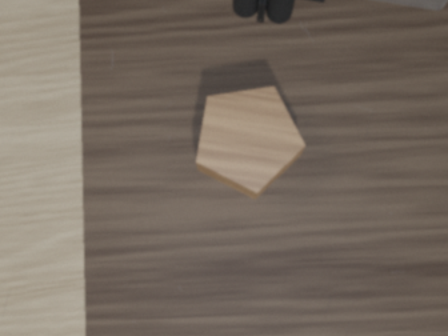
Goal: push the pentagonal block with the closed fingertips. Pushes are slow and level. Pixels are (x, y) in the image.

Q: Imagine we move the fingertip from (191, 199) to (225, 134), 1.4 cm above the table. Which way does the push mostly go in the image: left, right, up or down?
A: up

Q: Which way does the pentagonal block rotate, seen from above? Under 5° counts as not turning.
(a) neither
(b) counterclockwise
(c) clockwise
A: c
